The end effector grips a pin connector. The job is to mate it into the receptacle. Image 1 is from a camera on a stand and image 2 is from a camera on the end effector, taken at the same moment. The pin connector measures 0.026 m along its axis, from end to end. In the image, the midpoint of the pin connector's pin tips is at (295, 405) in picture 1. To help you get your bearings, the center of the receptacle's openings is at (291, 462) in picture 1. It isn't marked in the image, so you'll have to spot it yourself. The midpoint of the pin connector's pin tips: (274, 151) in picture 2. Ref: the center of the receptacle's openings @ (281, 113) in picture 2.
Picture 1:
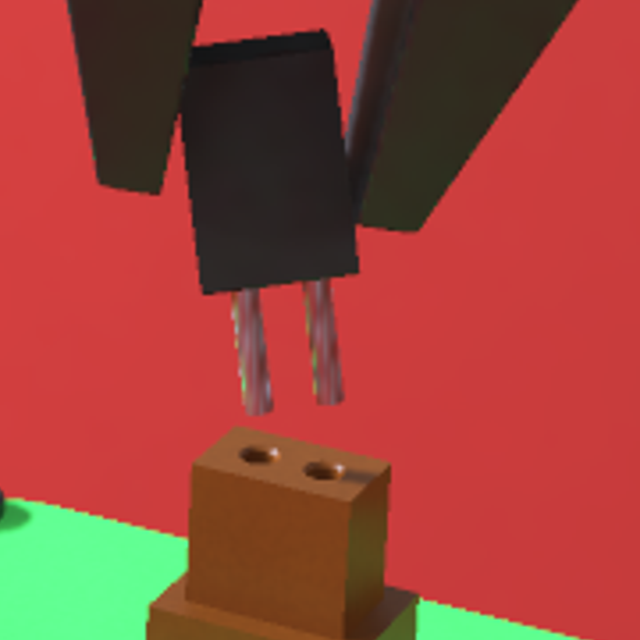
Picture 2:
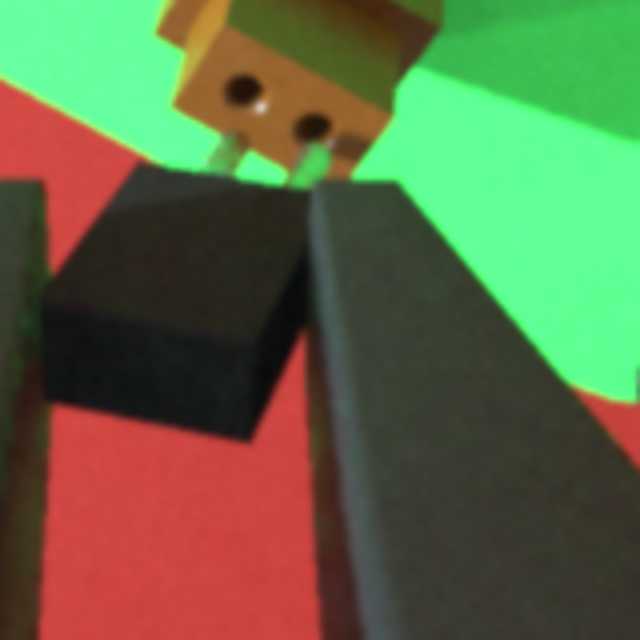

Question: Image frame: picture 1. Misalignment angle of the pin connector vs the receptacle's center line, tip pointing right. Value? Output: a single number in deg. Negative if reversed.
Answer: 10

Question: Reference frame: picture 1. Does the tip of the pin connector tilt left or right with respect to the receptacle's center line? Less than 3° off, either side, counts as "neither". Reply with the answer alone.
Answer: right

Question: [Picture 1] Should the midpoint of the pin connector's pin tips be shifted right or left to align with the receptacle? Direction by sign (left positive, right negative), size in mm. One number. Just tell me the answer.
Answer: 0.0

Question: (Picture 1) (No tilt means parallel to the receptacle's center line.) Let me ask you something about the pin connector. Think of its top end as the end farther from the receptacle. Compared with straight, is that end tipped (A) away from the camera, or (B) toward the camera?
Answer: A

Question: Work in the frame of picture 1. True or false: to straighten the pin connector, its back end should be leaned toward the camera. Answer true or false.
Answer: true

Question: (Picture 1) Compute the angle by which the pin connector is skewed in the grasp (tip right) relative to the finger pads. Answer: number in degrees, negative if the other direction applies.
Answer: 17

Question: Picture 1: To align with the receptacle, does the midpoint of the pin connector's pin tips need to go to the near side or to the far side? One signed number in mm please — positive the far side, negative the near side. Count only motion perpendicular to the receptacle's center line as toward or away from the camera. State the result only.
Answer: 0.0

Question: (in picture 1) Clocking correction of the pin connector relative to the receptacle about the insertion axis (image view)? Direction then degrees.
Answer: CW 28 deg

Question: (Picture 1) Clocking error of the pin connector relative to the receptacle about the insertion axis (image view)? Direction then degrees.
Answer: CCW 28 deg
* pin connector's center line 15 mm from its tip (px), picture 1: (270, 200)
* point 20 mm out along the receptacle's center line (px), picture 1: (306, 198)
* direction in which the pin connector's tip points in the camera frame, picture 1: [0.11, 0.99, 0.11]
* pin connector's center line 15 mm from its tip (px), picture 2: (205, 266)
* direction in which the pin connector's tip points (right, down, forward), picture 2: [0.29, -0.36, 0.89]
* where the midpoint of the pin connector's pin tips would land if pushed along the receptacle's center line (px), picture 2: (281, 113)
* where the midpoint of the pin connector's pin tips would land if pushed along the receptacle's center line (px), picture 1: (292, 463)
